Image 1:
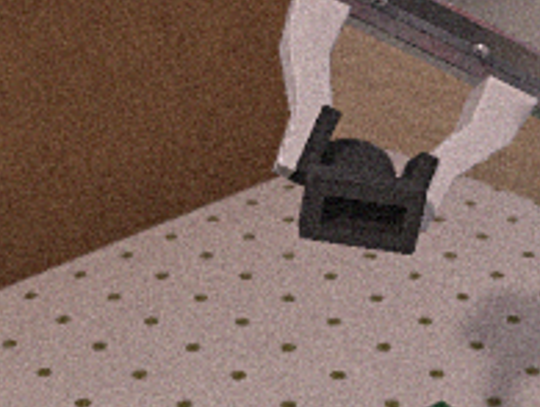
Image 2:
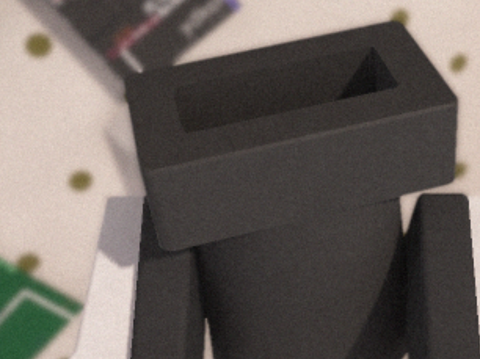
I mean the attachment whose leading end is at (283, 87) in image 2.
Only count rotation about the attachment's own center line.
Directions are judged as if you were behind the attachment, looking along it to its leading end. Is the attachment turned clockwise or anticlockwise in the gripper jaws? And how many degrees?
clockwise, 15°
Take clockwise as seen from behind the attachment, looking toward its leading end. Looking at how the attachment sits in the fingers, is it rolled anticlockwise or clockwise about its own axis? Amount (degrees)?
clockwise, 15°
